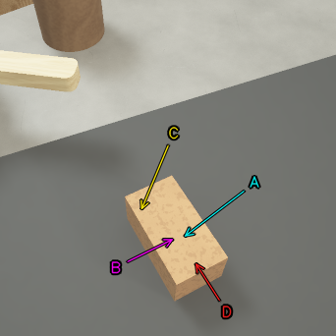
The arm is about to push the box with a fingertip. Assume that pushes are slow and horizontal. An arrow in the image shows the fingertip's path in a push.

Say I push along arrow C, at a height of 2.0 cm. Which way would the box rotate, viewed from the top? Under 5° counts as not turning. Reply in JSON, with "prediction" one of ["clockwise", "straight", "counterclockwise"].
{"prediction": "counterclockwise"}
